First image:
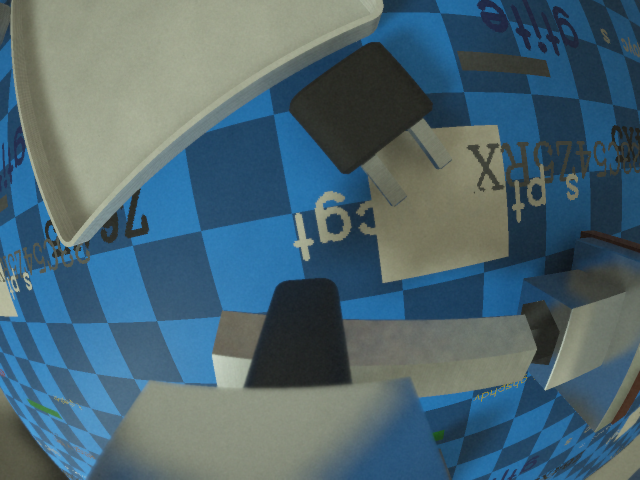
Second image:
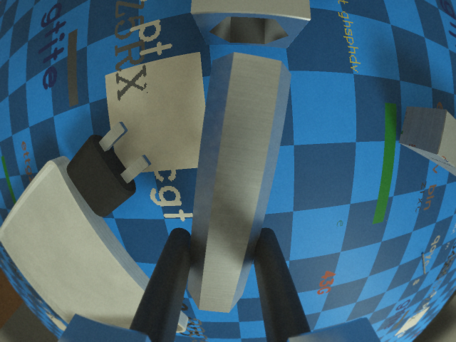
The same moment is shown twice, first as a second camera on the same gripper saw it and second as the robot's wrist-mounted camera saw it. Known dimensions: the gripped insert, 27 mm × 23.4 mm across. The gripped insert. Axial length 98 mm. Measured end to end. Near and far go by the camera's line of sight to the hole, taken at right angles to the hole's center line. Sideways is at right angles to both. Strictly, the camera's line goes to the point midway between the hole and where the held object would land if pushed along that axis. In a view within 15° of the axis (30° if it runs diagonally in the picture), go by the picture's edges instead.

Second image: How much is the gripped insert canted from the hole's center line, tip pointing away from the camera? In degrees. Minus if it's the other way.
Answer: +2.6
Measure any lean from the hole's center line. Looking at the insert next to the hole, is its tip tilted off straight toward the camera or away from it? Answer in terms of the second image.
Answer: Its tip is tilted off away from the camera.
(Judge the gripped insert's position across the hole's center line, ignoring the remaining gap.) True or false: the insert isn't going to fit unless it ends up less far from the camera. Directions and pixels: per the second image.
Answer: False
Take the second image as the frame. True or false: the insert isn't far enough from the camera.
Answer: True
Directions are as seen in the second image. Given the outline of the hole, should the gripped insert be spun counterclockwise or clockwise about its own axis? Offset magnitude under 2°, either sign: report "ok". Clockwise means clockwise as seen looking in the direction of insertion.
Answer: counterclockwise
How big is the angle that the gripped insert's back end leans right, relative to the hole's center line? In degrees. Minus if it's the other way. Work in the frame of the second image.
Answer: -6.7
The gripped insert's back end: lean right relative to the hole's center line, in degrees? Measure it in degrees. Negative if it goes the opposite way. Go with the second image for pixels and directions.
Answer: -6.7
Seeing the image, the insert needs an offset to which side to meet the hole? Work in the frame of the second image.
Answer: The left
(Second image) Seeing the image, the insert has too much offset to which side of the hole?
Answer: The right
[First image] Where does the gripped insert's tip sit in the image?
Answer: (512, 346)
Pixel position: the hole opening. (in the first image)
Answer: (535, 333)
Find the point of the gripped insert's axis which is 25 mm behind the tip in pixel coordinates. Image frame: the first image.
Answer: (456, 353)
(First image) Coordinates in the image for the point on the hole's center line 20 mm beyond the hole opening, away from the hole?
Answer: (496, 342)
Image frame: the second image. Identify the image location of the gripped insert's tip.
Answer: (252, 66)
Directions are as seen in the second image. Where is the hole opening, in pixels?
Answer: (249, 32)
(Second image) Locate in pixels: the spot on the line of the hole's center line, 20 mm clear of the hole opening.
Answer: (248, 84)
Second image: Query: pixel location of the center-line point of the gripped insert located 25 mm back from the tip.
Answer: (241, 138)
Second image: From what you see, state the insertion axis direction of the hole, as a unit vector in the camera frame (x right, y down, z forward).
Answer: [0.03, -0.96, -0.28]
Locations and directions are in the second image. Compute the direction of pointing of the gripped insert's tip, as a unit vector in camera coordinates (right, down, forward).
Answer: [0.15, -0.96, -0.25]
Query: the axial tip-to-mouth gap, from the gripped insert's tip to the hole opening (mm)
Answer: 14
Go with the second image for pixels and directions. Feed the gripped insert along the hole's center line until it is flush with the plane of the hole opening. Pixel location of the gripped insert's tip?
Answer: (253, 29)
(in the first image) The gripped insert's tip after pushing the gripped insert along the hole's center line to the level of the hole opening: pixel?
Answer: (539, 339)
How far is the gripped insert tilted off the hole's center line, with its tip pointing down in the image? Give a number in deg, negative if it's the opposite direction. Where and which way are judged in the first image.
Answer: +4.0
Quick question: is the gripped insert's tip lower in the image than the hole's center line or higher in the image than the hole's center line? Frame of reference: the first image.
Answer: lower
